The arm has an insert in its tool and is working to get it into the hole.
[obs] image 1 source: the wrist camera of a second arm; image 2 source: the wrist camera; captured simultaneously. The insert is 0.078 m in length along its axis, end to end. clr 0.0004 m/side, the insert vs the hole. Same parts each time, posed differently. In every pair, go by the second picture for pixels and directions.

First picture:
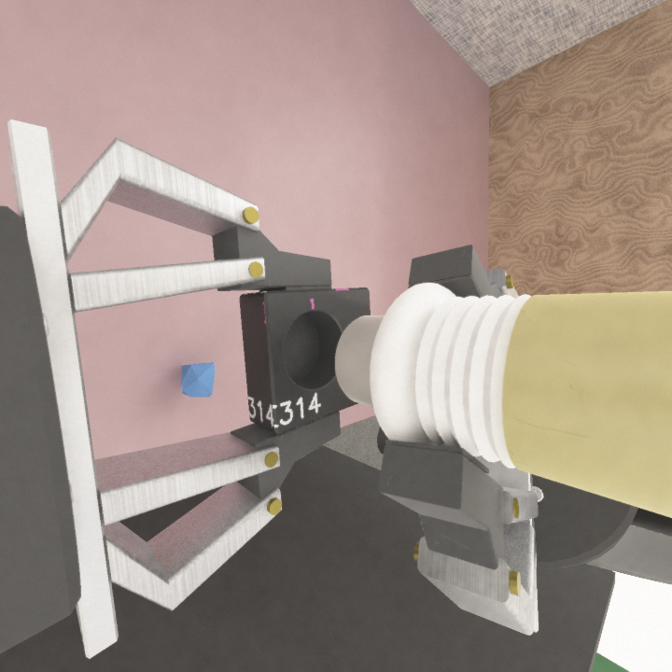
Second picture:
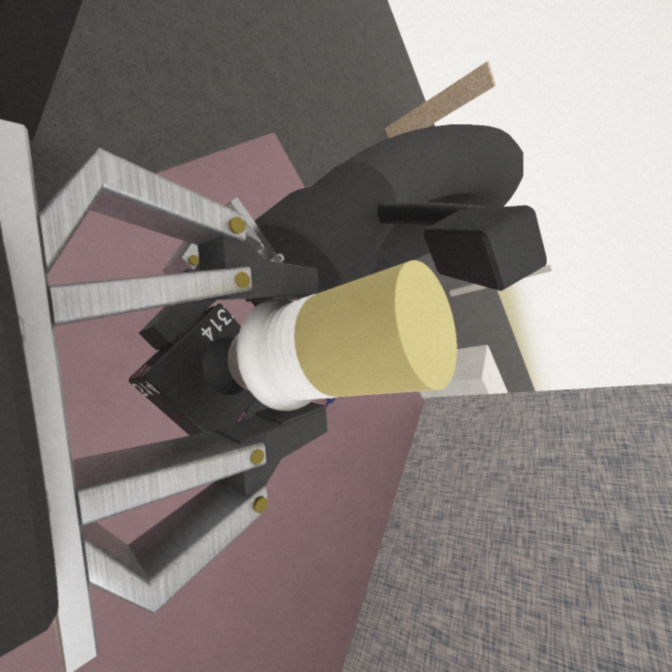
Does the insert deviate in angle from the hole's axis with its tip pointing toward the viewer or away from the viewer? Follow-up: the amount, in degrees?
away, 1 degree
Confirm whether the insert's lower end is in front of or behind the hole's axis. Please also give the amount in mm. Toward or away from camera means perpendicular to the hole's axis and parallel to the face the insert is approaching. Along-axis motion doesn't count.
in front, 2.0 mm
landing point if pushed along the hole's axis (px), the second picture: [227, 365]
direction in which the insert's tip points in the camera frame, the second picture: [-0.74, 0.18, 0.64]

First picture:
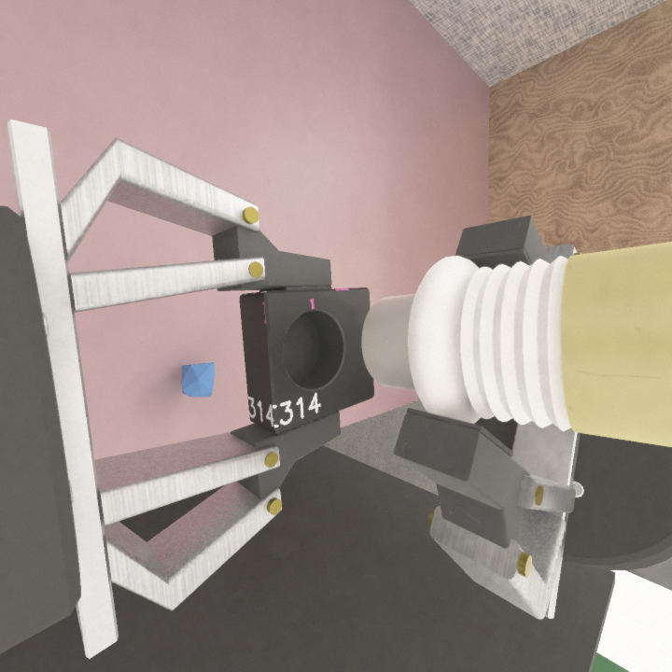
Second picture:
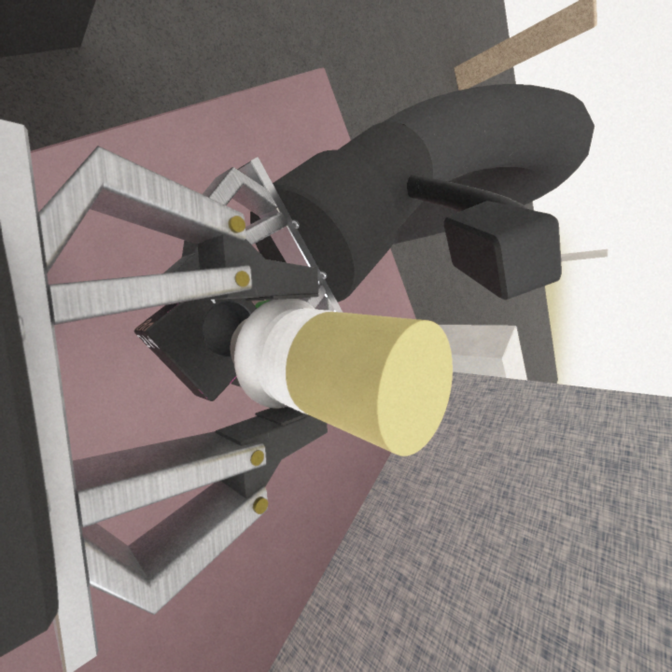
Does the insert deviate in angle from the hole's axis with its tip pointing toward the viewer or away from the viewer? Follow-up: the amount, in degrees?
away, 2 degrees
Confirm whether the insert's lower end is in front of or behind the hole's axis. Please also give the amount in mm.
in front, 1.3 mm
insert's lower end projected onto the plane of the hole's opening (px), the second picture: [226, 342]
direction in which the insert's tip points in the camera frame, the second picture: [-0.69, -0.10, 0.72]

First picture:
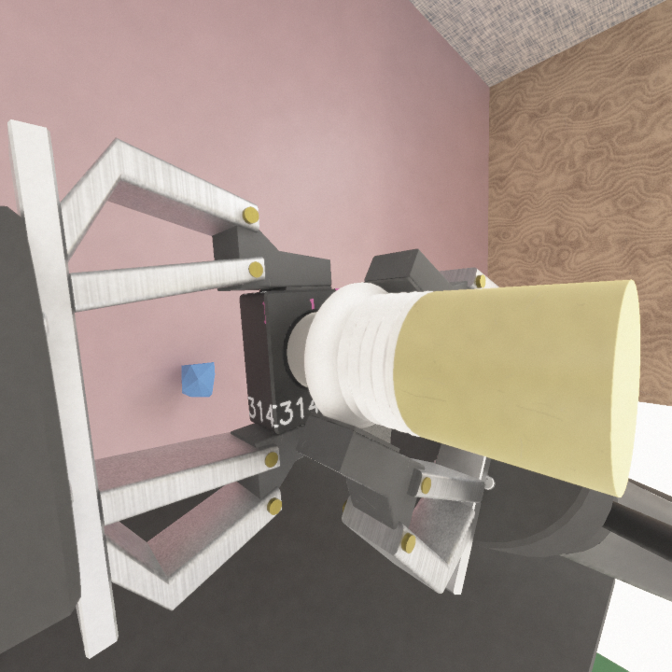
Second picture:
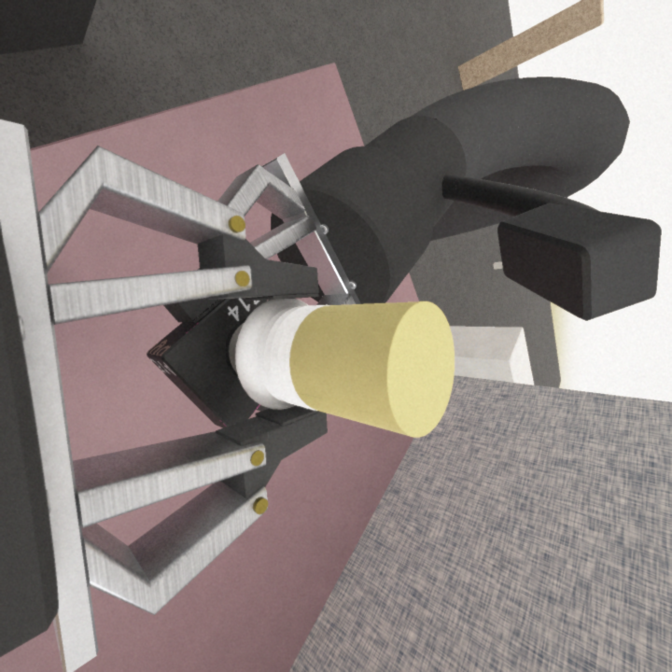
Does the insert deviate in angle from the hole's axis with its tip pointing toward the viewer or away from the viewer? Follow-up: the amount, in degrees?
0 degrees
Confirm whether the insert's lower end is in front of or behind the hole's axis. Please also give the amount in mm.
0.0 mm
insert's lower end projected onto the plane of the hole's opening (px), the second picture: [255, 349]
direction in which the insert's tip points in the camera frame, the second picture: [-0.72, -0.02, 0.70]

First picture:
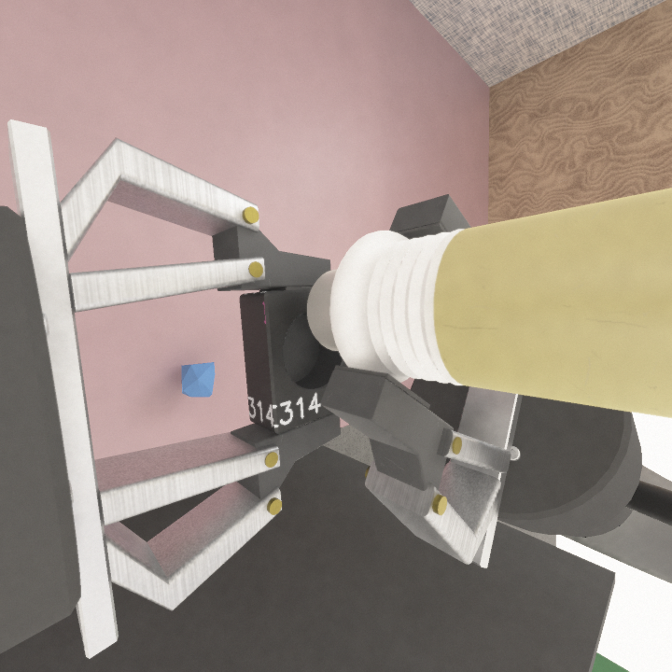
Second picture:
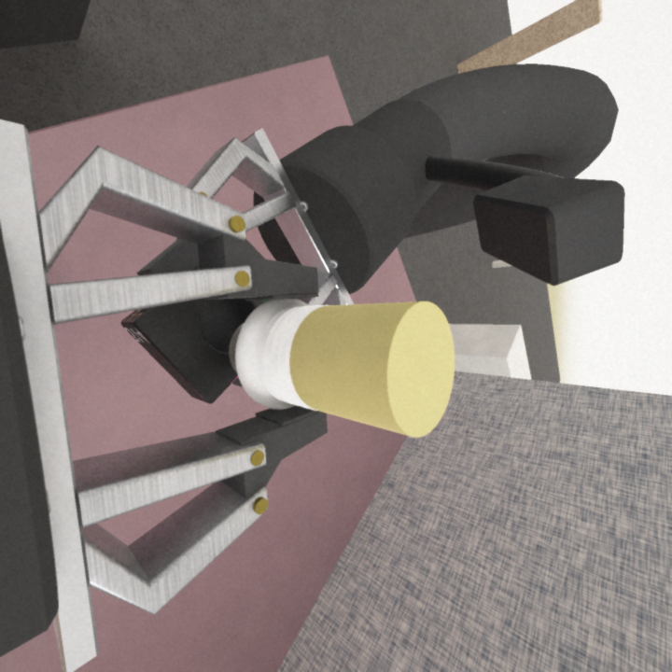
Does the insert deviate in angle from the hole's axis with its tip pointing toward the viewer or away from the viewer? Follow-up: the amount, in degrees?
0 degrees
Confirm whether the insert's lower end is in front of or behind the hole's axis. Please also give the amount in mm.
behind, 7.3 mm
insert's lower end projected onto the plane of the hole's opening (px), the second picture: [245, 348]
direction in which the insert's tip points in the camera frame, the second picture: [-0.72, -0.02, 0.70]
